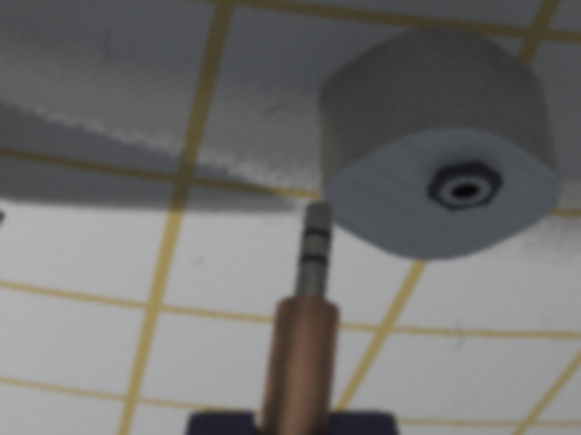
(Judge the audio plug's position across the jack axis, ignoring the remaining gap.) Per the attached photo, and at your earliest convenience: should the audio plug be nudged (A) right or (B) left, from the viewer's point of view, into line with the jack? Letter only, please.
A
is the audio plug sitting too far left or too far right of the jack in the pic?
too far left
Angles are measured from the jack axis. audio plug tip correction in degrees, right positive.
-6
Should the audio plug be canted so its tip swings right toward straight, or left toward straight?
Left
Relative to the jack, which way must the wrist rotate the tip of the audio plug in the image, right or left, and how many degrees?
Left, 6 degrees
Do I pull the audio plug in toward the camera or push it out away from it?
Push it out away from the camera, 14.8 mm.
